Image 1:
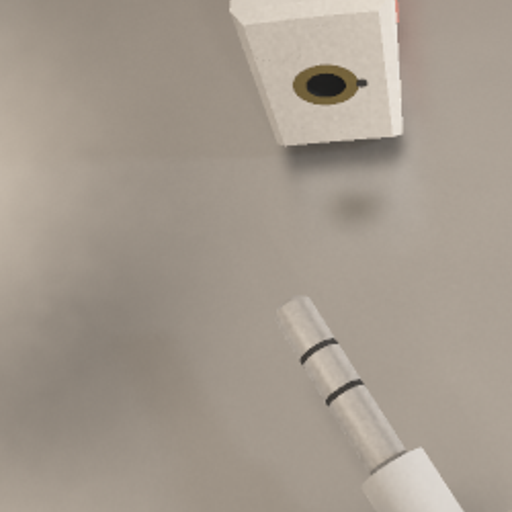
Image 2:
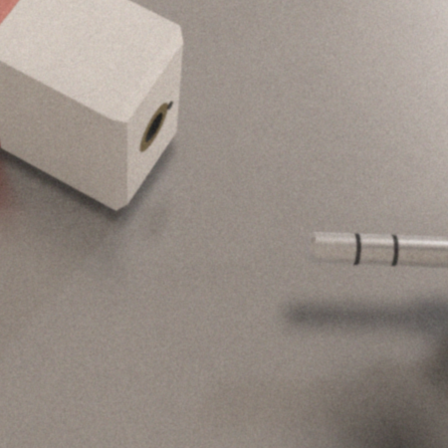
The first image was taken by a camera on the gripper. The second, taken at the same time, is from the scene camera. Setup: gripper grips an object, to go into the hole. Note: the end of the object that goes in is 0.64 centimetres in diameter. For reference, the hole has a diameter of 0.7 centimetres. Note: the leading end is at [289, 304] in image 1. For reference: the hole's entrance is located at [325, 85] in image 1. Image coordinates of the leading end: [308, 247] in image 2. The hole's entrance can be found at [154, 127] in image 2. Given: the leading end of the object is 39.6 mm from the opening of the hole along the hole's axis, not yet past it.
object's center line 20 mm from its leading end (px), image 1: [355, 411]
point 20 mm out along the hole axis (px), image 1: [325, 181]
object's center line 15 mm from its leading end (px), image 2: [382, 250]
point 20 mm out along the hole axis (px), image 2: [238, 171]
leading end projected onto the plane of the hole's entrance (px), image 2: [138, 157]
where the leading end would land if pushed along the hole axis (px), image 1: [293, 99]

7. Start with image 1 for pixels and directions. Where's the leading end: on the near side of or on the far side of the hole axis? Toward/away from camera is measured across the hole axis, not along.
far side

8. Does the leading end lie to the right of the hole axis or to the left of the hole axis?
left

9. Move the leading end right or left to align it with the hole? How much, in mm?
5.6 mm right
